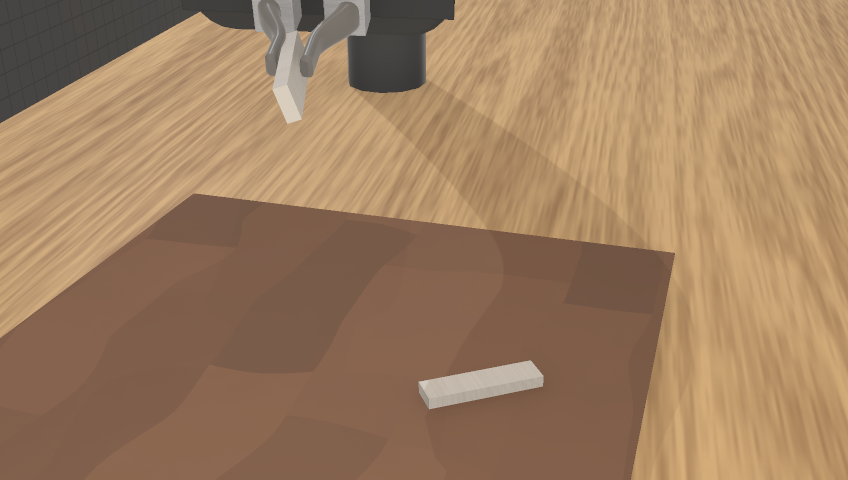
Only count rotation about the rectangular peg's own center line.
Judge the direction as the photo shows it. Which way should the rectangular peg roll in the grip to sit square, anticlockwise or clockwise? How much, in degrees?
clockwise, 18°
